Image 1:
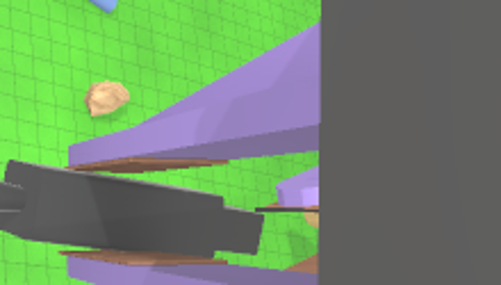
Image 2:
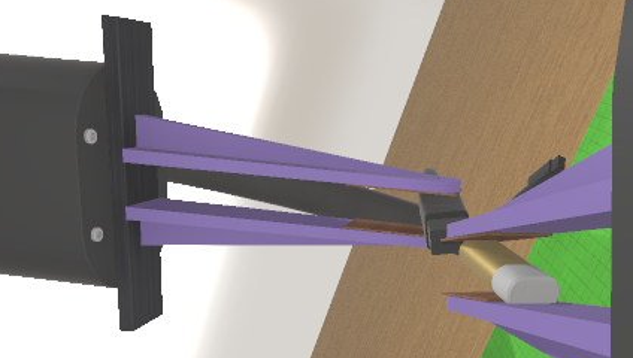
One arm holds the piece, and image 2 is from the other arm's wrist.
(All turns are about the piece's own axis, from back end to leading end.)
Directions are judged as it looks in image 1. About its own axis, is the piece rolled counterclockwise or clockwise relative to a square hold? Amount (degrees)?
9° clockwise

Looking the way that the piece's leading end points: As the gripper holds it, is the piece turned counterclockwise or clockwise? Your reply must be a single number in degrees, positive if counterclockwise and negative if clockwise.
-9
